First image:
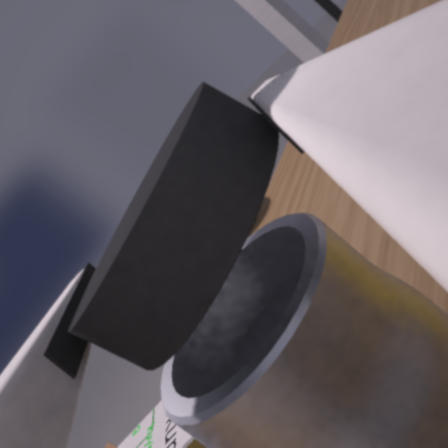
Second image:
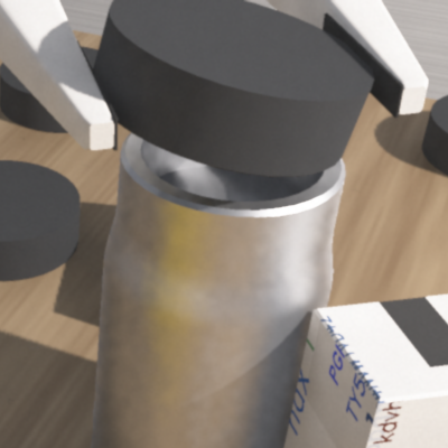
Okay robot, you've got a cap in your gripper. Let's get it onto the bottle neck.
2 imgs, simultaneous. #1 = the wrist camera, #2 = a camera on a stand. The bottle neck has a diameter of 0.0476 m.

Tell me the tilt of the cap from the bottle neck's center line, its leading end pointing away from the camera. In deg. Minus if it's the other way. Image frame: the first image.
-4

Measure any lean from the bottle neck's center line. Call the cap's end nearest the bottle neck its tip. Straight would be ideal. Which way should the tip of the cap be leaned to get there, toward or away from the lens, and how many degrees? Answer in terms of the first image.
Away from the lens, 4°

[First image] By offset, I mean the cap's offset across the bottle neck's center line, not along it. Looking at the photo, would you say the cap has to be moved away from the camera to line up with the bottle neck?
No

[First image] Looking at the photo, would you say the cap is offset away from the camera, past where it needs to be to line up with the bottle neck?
Yes

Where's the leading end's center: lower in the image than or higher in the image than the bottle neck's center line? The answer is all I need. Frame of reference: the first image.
Higher

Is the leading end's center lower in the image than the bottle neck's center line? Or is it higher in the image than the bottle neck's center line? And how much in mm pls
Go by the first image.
Higher, 7 mm

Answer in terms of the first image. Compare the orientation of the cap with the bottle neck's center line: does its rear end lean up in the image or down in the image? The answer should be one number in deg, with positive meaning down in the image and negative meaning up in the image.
11

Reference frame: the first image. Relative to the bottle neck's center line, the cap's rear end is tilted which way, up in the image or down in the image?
Down

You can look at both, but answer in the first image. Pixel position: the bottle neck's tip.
(234, 304)

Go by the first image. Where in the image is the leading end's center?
(207, 238)

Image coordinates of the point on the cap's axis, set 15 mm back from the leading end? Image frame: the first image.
(141, 203)

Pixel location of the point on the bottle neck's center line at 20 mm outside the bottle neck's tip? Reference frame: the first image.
(157, 243)

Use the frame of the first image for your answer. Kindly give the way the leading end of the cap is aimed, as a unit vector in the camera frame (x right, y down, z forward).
[0.87, 0.48, 0.10]

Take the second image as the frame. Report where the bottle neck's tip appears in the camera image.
(231, 154)

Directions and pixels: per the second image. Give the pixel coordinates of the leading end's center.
(215, 111)

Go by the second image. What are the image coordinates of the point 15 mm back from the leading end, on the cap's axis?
(238, 43)

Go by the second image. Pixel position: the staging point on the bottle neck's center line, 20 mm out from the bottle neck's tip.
(243, 68)

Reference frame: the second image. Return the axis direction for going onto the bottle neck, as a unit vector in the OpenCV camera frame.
[0.01, 0.82, 0.57]

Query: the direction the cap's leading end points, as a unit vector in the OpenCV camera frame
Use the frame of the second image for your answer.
[-0.19, 0.82, 0.55]

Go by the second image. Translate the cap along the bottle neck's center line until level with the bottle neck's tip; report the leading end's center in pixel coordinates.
(209, 164)

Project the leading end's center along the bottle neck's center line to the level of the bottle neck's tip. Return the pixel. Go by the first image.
(253, 275)
